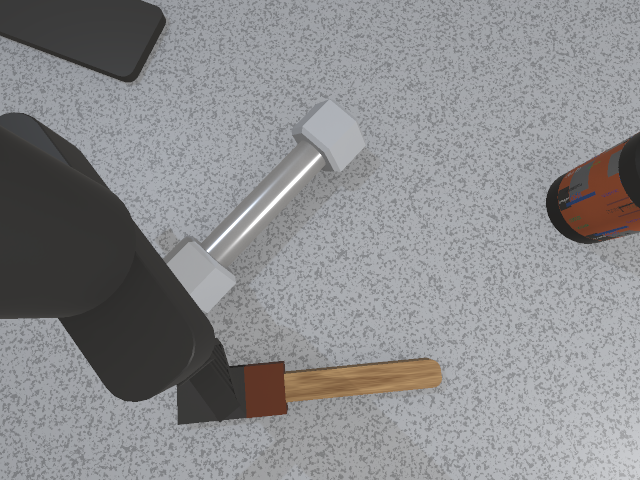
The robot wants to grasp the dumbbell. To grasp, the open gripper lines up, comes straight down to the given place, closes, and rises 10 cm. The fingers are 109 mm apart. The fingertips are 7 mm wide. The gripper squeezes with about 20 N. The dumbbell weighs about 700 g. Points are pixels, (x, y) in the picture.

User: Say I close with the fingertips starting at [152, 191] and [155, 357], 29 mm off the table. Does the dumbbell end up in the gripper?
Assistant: No.
